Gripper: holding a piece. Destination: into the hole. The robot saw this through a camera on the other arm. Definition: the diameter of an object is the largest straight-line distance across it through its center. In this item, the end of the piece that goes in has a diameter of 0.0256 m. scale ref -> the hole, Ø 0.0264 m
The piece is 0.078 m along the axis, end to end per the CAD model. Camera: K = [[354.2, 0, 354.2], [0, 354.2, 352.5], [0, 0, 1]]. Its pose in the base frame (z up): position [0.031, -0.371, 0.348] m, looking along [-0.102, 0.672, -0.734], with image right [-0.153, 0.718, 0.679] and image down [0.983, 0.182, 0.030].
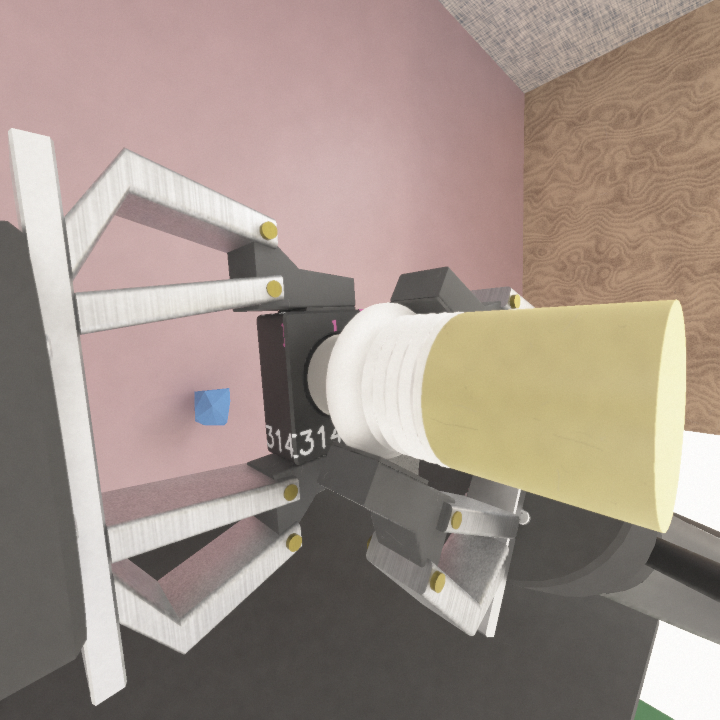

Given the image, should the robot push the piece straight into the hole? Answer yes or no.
Yes. It's lined up and straight, so guide it straight in.
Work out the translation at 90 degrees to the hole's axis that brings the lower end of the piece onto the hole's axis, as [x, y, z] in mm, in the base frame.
[0.0, 0.0, 0.0]
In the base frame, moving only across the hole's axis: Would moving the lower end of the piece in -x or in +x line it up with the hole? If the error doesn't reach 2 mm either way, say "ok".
ok
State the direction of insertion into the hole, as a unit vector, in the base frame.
[0.00, 0.00, -1.00]
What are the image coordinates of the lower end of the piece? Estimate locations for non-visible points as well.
[339, 375]
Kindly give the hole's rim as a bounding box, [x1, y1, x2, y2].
[304, 332, 369, 417]
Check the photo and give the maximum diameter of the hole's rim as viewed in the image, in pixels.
85
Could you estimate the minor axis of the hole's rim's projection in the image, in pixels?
64
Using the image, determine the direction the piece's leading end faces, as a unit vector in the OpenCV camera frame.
[-0.68, -0.03, 0.74]
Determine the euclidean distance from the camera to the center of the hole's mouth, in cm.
11.1 cm
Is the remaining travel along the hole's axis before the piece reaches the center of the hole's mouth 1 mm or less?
yes
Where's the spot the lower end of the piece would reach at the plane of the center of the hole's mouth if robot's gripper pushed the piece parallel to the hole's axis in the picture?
[339, 375]
